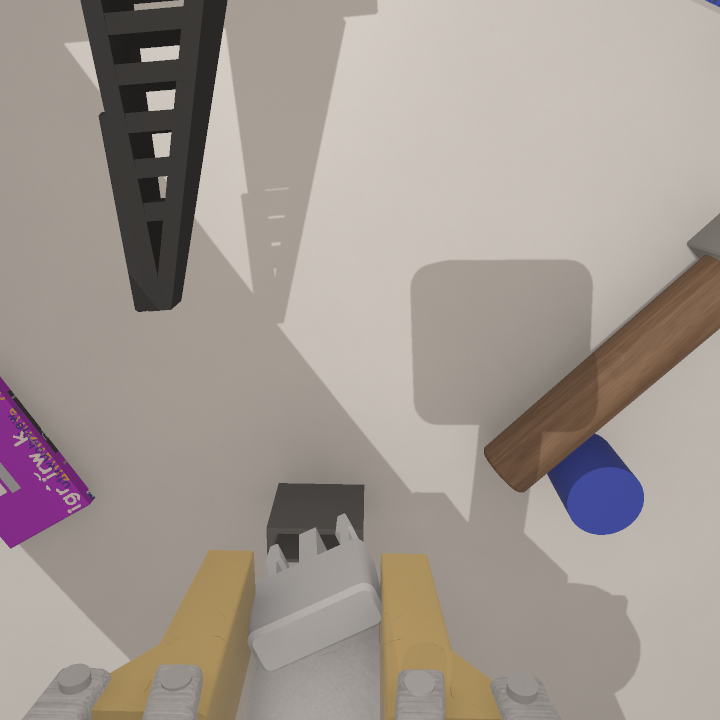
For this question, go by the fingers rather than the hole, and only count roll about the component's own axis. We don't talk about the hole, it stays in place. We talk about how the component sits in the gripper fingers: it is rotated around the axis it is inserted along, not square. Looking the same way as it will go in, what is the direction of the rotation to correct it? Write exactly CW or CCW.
CW

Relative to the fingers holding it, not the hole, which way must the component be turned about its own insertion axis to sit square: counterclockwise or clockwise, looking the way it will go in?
Clockwise

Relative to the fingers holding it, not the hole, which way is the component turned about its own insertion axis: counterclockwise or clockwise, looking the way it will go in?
Counterclockwise

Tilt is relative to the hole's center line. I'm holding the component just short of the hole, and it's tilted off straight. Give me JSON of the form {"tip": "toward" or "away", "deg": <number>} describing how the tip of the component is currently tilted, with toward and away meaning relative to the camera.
{"tip": "away", "deg": 6}

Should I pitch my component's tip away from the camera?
No.

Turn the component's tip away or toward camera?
toward

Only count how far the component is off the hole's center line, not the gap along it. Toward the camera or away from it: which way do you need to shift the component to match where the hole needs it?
Away

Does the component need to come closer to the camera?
No.

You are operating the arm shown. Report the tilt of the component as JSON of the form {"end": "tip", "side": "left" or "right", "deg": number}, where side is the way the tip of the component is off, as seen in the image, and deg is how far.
{"end": "tip", "side": "left", "deg": 5}

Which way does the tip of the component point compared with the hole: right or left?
Left

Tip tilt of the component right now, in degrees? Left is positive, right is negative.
+5°

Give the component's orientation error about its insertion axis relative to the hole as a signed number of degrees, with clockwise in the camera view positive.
-24°
